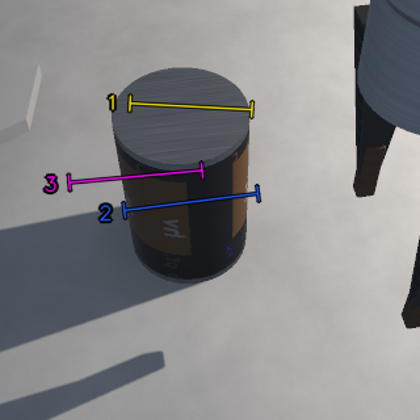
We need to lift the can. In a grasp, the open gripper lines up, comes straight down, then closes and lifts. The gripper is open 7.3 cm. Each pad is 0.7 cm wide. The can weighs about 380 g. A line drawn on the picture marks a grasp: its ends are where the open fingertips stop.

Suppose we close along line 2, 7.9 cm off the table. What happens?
It slips out as the fingers close.
